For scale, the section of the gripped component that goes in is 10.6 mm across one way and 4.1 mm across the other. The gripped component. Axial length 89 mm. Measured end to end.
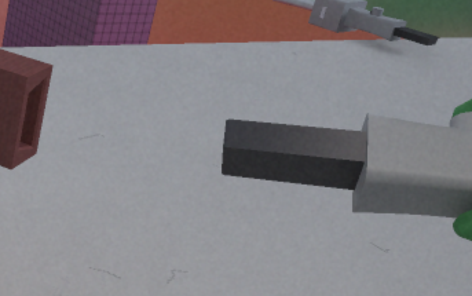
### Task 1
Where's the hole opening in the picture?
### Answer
(32, 117)

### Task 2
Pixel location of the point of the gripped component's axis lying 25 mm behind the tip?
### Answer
(416, 169)

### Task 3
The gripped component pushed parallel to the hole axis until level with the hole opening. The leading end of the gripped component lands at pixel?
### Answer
(46, 91)

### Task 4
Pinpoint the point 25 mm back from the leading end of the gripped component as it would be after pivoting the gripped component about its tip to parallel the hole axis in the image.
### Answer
(409, 210)

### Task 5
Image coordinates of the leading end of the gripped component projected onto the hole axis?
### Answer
(209, 179)

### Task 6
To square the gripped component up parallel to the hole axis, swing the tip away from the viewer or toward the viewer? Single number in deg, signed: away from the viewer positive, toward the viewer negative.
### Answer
7.4

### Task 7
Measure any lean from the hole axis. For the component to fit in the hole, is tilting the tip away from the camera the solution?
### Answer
Yes

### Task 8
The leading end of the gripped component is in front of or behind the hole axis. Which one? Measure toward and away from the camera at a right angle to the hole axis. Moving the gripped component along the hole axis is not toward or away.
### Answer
Behind

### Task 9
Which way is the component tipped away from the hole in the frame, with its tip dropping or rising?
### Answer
dropping

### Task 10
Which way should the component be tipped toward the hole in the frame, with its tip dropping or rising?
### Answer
rising

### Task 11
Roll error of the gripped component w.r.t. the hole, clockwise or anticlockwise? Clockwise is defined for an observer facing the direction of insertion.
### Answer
Anticlockwise
